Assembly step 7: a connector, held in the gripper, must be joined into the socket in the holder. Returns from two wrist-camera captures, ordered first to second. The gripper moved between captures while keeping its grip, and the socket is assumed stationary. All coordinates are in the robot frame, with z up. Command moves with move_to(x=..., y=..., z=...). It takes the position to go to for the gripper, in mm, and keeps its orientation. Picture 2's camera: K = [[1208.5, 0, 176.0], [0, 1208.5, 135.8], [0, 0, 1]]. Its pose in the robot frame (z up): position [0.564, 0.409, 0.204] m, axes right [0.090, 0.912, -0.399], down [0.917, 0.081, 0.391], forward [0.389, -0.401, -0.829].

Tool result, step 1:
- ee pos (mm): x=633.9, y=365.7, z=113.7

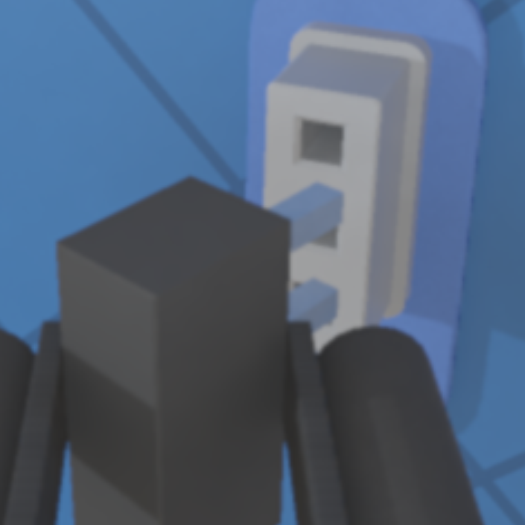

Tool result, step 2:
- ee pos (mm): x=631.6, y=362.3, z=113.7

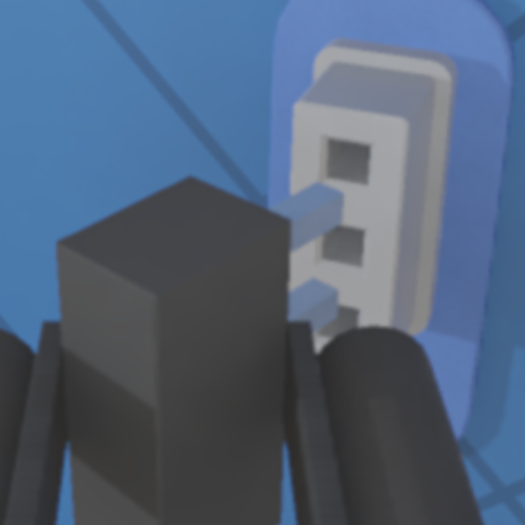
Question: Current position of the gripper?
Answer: x=631.6, y=362.3, z=113.7
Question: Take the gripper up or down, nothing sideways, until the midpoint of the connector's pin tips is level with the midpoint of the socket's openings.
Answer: move_to(x=631.6, y=362.3, z=91.6)
